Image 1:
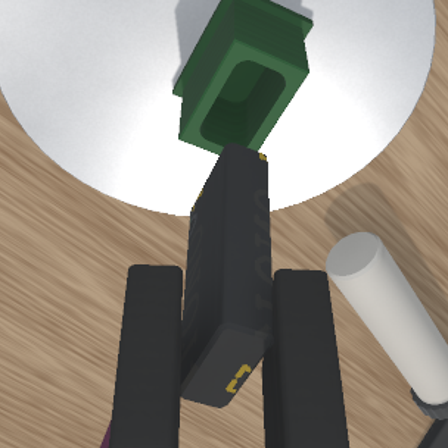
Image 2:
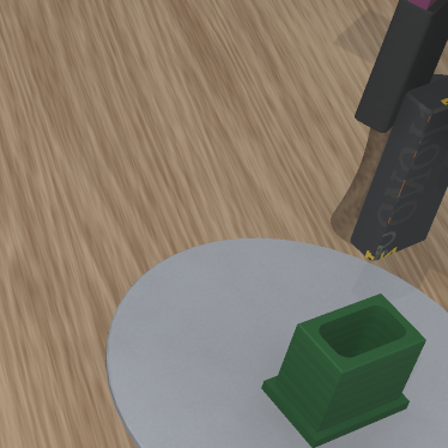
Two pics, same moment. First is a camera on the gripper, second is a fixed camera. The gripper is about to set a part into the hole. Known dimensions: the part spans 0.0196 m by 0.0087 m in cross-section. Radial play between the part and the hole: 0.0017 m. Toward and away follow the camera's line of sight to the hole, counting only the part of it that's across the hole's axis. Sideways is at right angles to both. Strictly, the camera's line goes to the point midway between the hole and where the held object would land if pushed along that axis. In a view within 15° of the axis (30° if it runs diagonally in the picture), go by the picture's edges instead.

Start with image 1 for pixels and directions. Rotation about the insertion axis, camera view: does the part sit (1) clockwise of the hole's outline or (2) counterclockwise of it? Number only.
2
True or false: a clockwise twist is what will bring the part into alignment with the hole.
True
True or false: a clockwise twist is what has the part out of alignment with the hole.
False
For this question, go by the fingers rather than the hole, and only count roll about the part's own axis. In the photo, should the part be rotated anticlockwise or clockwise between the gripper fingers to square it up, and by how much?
It should be rotated 21° anticlockwise between the fingers.
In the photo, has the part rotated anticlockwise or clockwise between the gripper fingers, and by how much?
It has rotated 21° clockwise between the fingers.
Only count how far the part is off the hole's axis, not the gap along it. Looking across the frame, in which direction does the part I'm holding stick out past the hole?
To the left.
